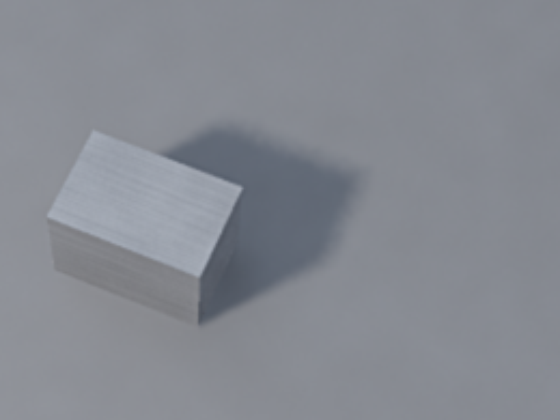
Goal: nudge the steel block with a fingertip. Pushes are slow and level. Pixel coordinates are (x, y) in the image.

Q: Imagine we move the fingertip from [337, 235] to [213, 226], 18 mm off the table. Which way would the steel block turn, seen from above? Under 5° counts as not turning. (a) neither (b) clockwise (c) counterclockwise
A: a
